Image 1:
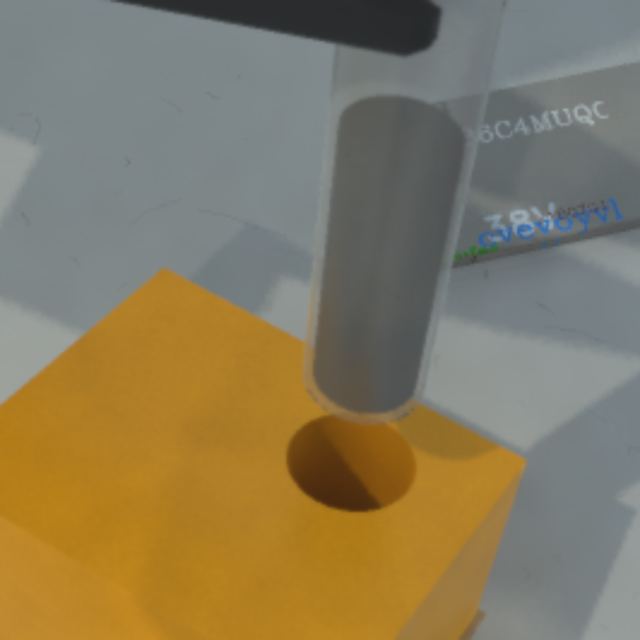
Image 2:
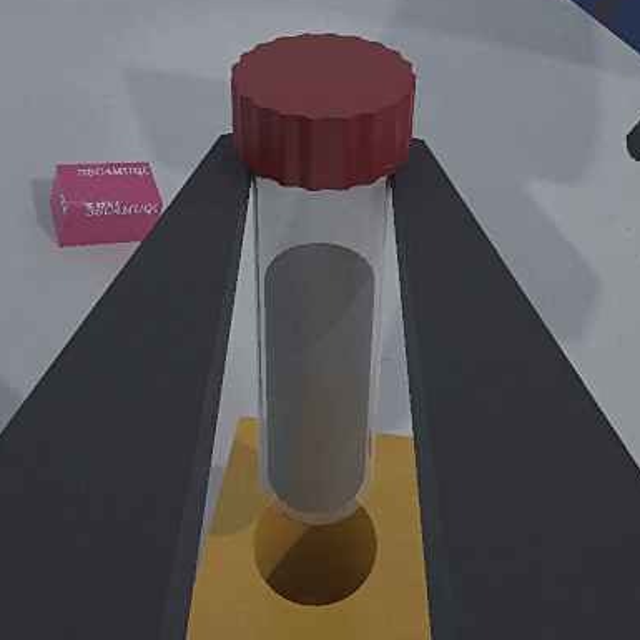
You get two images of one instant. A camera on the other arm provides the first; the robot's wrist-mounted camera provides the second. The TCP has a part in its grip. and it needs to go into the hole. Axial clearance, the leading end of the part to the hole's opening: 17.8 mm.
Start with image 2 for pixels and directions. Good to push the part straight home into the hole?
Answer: Yes. It's lined up and straight, so slide it straight in.
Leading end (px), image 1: [363, 383]
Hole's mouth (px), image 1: [351, 461]
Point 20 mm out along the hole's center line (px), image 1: [365, 374]
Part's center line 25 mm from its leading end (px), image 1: [384, 252]
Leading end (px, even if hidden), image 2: [316, 474]
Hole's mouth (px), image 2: [315, 541]
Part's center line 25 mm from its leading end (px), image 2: [318, 367]
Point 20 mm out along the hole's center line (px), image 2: [317, 465]
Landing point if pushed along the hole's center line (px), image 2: [314, 541]
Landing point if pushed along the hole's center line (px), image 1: [351, 460]
